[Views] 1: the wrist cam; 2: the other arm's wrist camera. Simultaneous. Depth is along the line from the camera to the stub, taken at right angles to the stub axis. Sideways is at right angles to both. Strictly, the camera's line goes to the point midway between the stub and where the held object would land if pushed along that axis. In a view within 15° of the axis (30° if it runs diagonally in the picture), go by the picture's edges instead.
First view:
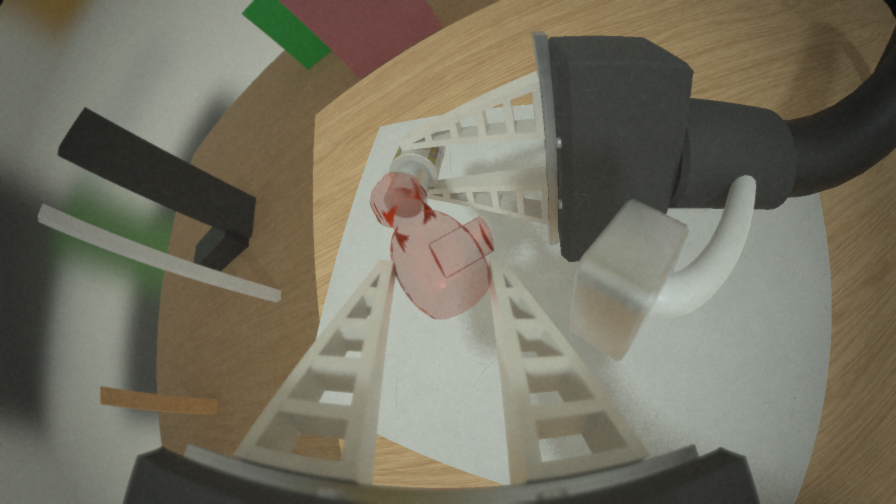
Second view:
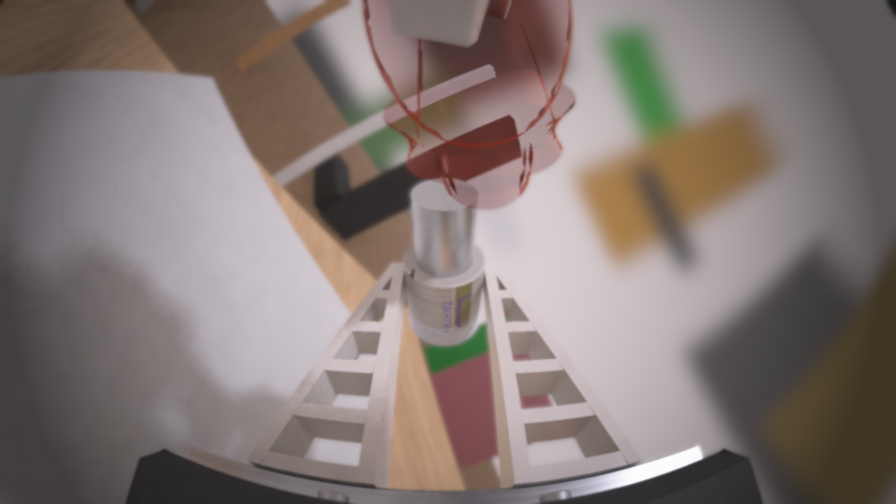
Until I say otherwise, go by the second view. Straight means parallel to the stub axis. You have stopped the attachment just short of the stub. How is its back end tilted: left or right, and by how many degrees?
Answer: Left, 6.9°
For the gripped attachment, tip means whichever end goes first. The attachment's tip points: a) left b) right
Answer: b
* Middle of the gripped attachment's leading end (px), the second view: (485, 170)
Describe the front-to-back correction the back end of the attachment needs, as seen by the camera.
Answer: Leaning away from the camera
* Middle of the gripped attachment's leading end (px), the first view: (395, 195)
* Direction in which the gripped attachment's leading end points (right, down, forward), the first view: [-0.46, -0.70, 0.56]
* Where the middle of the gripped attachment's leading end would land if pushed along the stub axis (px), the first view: (399, 184)
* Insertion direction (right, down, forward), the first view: [0.13, -0.76, 0.64]
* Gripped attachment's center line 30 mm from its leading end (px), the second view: (477, 86)
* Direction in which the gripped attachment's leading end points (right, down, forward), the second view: [0.16, 0.27, 0.95]
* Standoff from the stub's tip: 7.9 mm
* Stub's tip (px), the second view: (444, 193)
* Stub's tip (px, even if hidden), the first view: (403, 203)
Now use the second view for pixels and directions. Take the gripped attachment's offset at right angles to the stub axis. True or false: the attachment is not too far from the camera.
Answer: True
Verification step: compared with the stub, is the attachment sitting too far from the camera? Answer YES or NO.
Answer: NO
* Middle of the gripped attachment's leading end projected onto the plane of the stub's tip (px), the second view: (483, 196)
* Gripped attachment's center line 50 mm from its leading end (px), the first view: (448, 279)
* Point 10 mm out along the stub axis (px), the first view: (398, 217)
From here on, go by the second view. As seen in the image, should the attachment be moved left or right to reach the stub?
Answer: Left
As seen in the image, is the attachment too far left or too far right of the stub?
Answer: Too far right
